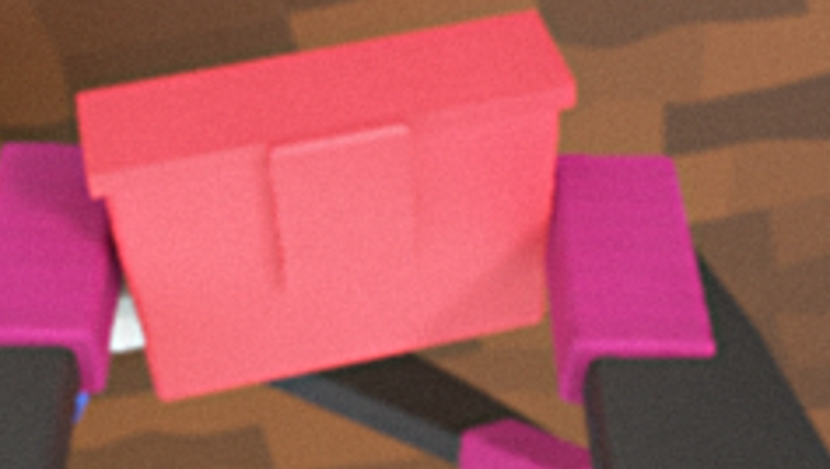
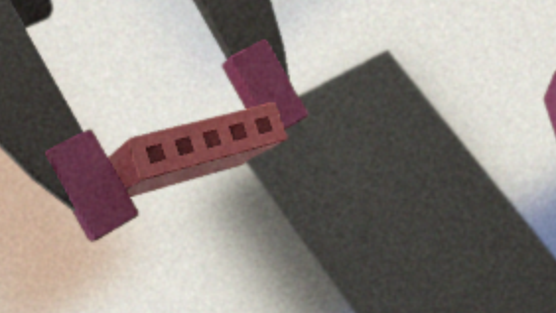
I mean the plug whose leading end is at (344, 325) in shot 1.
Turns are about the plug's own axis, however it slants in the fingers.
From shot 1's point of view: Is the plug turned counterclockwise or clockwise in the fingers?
Counterclockwise
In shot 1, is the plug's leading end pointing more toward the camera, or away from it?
Away
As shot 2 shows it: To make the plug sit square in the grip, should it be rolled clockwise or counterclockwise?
Counterclockwise
